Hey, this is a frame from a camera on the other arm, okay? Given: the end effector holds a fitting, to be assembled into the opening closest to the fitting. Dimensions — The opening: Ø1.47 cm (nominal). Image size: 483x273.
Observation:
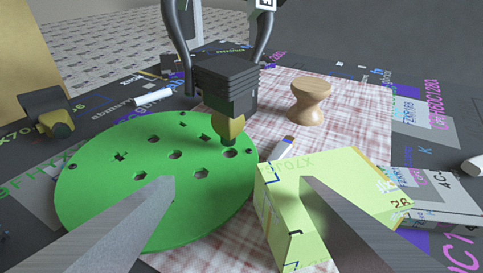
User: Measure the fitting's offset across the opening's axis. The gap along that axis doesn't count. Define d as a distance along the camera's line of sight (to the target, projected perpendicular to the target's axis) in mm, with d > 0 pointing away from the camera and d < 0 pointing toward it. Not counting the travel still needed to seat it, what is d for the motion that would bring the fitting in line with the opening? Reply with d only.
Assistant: -5.6
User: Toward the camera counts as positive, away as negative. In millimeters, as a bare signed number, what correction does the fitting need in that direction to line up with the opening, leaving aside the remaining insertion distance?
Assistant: 5.6
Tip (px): [228, 142]
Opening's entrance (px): [229, 152]
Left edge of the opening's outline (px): [221, 152]
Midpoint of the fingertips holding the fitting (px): [220, 97]
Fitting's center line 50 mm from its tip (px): [227, 92]
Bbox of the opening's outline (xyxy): [221, 147, 237, 158]
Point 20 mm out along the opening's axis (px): [229, 135]
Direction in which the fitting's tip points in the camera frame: [-0.02, 0.80, 0.60]
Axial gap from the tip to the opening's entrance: 7.7 mm
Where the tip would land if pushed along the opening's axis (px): [228, 148]
